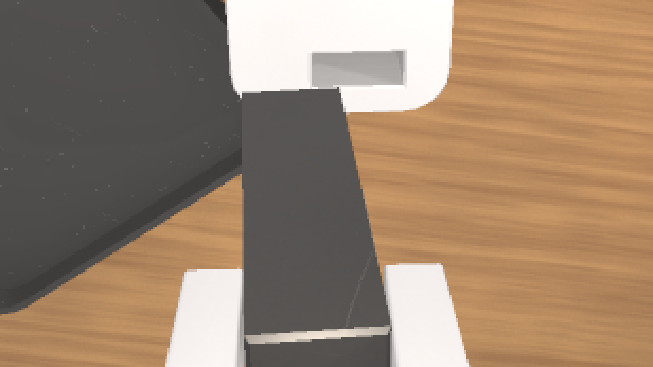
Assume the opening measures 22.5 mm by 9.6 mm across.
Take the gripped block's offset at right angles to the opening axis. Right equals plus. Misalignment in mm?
-16.0 mm
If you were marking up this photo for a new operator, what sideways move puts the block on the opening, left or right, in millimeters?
Right, 16.0 mm
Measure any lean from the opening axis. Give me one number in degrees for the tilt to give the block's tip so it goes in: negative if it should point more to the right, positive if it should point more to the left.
-3°
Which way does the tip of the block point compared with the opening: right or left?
Left
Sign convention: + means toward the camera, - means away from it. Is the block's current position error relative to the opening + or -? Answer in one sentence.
The error is +.
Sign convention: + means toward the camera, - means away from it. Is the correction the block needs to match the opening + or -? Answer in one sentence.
The correction is -.
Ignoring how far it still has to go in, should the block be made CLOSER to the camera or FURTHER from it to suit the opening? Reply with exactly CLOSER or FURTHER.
FURTHER
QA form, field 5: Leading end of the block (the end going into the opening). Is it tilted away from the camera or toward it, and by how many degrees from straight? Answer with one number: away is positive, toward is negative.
5°
